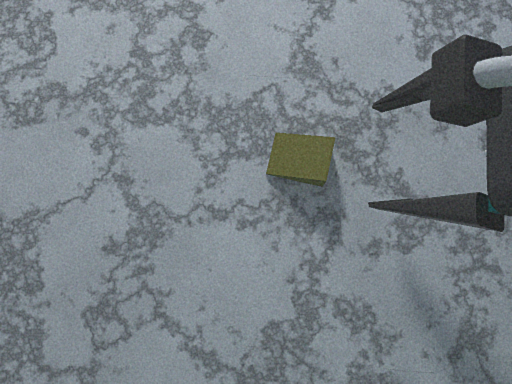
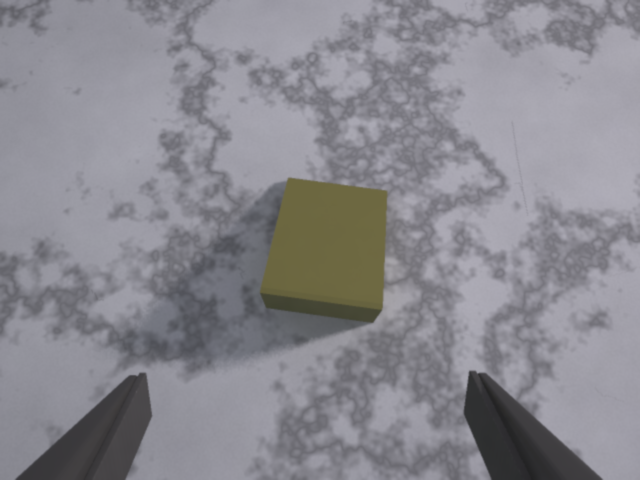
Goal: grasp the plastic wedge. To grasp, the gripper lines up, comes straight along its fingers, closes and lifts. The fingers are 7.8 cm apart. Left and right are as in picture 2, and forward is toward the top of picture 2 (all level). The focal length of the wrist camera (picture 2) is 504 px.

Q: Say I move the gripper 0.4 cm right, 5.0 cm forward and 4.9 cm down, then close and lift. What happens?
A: It's held firmly, and lifts cleanly.

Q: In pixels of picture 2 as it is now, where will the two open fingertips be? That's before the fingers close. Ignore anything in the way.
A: (214, 257) and (424, 256)
